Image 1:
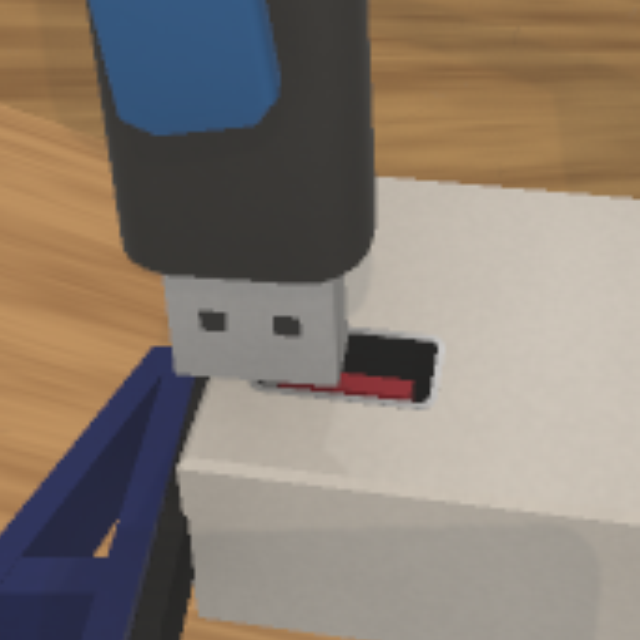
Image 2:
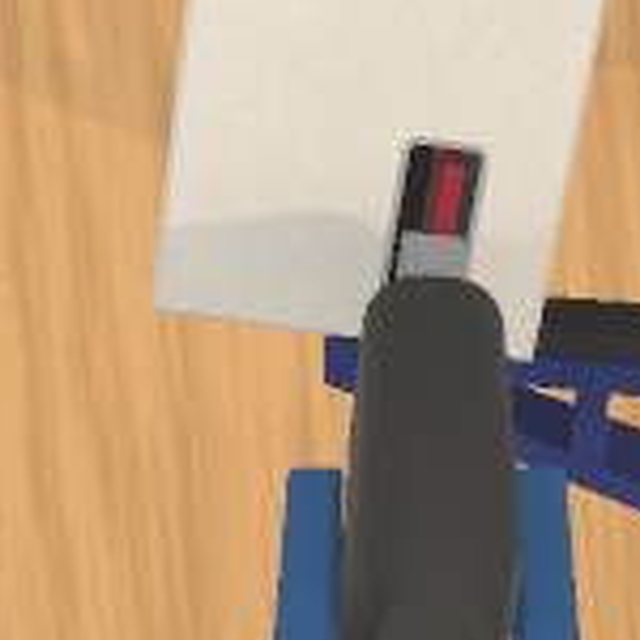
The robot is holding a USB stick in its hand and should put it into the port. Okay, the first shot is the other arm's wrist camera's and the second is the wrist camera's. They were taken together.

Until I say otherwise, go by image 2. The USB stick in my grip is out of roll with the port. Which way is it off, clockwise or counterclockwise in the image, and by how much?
Counterclockwise, by 2°.
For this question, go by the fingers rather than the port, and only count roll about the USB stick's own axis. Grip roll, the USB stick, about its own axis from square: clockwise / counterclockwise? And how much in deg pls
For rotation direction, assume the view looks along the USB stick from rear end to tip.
Clockwise, 7°
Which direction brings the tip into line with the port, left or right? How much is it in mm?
Right, 0.8 mm
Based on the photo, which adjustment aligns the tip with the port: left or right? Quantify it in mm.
Right, 0.8 mm
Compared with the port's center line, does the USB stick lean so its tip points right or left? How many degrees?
0°
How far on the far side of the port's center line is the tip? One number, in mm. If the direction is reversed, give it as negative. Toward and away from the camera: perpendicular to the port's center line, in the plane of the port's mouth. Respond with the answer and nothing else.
6.2
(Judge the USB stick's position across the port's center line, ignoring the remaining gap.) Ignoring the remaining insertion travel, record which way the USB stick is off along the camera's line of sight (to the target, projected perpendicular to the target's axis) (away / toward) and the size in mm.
Away, 6.2 mm
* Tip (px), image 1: (263, 356)
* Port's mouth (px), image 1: (348, 363)
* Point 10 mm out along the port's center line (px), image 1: (341, 258)
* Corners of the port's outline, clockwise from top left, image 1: (273, 324), (439, 342), (428, 404), (253, 384)
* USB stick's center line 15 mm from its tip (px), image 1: (247, 195)
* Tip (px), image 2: (423, 307)
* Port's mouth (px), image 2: (432, 228)
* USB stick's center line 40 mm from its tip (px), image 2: (429, 617)
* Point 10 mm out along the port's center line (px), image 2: (434, 290)
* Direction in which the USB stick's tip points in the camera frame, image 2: [-0.01, -0.48, 0.88]
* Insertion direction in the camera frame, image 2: [-0.01, -0.48, 0.88]
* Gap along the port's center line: 0.2 mm
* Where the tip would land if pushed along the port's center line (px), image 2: (423, 306)
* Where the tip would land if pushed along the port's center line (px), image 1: (263, 358)
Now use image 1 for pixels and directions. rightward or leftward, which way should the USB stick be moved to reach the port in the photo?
rightward
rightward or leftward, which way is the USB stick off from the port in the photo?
leftward
